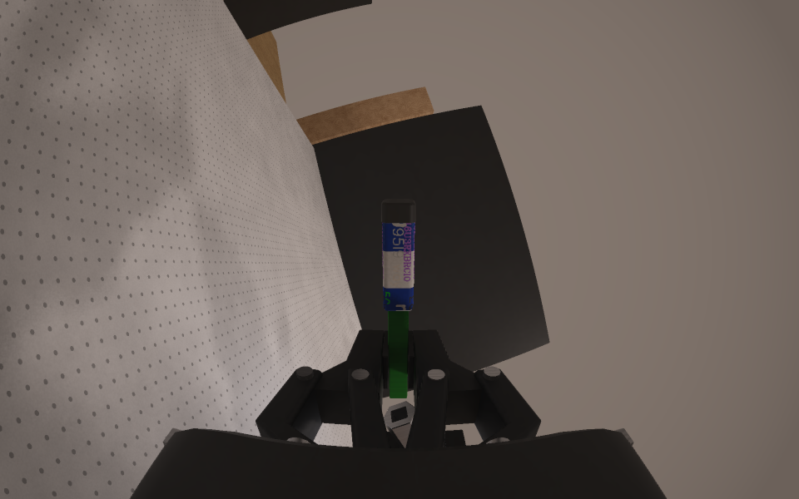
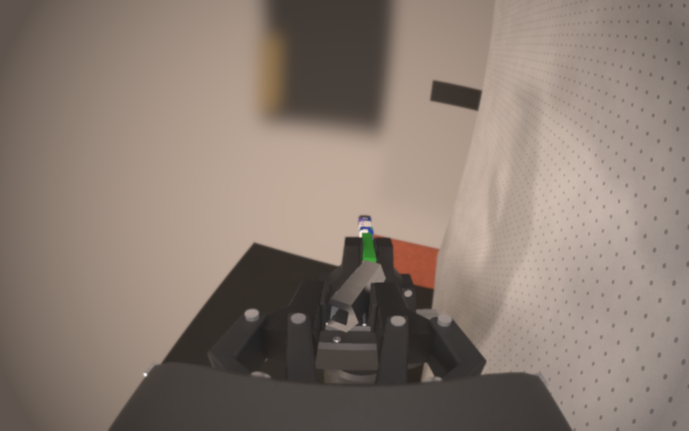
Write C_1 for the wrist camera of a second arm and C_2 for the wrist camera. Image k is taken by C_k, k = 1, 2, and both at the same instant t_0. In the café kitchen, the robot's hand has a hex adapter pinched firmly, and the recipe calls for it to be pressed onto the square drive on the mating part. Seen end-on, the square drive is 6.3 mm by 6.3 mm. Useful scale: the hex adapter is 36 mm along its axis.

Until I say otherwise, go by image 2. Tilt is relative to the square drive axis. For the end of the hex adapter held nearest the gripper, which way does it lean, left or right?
left
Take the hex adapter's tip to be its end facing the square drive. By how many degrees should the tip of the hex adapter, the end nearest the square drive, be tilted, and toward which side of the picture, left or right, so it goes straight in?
21° to the left
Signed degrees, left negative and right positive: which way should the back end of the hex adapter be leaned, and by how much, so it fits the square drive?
+21°
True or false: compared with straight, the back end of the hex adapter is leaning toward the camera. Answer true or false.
true
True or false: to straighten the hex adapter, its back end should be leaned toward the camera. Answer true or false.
false
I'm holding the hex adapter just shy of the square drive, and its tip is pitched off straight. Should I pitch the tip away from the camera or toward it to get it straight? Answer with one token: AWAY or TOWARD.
TOWARD
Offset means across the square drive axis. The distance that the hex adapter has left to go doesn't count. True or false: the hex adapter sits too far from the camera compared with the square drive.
False
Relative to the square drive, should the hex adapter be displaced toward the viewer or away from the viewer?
Away from the viewer
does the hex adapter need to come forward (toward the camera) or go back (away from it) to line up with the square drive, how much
back, 2 mm
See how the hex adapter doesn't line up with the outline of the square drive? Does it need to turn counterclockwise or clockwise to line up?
counterclockwise
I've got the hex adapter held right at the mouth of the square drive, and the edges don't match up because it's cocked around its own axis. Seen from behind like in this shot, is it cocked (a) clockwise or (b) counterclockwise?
a
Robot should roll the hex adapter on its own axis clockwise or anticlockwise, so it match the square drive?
anticlockwise
